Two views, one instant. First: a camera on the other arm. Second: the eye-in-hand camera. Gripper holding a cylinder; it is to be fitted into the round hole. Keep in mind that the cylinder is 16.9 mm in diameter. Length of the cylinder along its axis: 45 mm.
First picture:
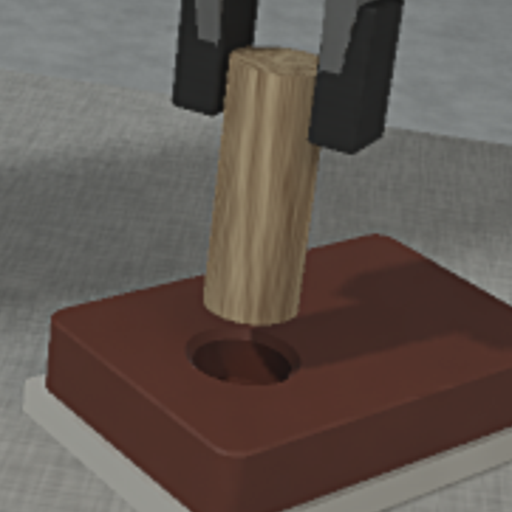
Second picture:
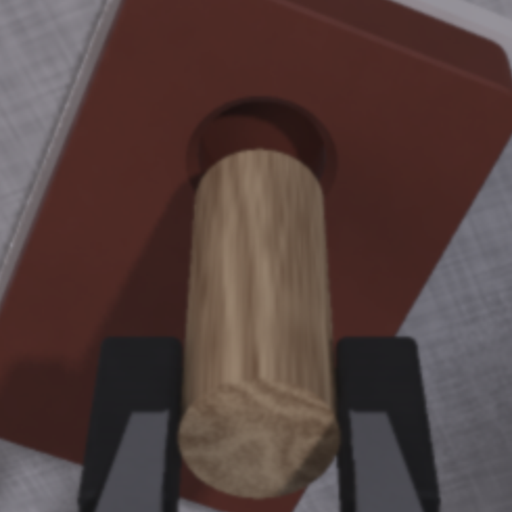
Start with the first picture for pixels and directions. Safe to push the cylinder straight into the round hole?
Yes. It's lined up and straight, so push it straight in.
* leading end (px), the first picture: (250, 303)
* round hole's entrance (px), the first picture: (243, 355)
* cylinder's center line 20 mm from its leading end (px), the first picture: (263, 198)
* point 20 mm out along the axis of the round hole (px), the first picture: (257, 256)
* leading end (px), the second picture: (259, 204)
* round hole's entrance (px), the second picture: (261, 163)
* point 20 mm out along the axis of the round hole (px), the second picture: (256, 243)
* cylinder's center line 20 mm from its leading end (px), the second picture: (259, 296)
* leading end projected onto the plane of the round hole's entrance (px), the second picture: (261, 163)
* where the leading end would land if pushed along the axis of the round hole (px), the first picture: (243, 355)
